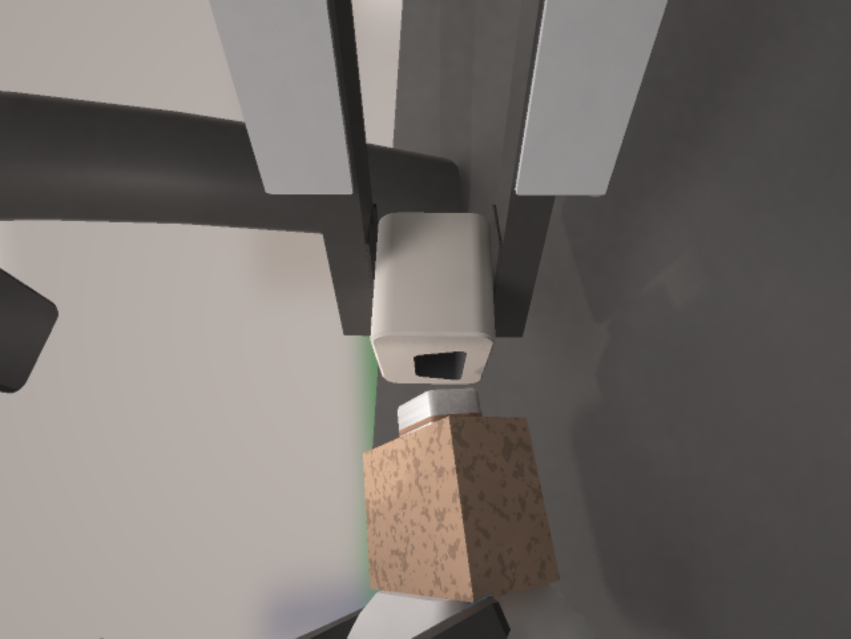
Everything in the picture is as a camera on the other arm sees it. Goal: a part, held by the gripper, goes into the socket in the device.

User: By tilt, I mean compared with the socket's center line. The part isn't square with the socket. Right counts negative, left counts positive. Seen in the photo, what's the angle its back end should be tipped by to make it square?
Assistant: 7°

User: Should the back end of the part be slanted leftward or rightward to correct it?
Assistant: It should be slanted leftward.

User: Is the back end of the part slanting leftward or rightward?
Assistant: It slants rightward.

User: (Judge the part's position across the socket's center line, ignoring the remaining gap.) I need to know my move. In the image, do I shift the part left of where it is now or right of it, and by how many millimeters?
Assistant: Right of it, 2.1 mm

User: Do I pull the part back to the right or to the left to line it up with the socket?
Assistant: right
